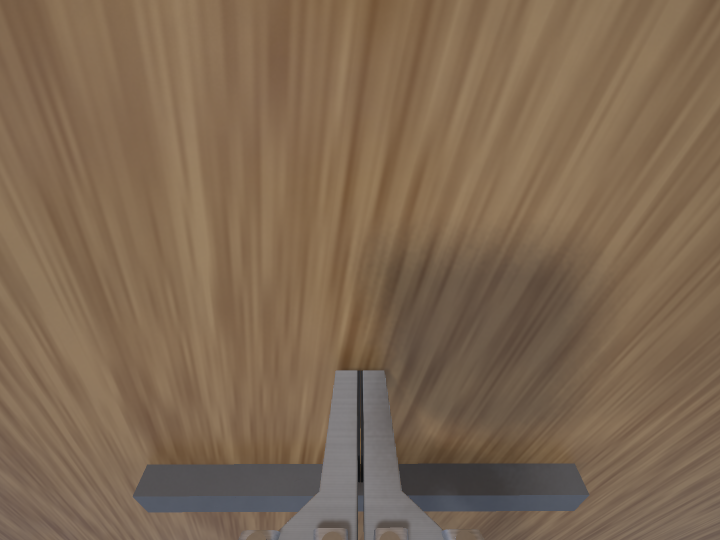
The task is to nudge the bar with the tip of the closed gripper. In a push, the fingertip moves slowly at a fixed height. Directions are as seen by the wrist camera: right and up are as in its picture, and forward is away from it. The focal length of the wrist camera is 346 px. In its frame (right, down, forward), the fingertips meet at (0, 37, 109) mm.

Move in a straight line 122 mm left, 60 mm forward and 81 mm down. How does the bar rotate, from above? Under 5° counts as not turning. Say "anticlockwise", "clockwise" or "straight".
anticlockwise

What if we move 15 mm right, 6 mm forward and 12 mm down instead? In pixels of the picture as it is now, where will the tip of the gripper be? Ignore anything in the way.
(405, 415)

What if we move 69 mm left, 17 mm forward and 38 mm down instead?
(170, 475)
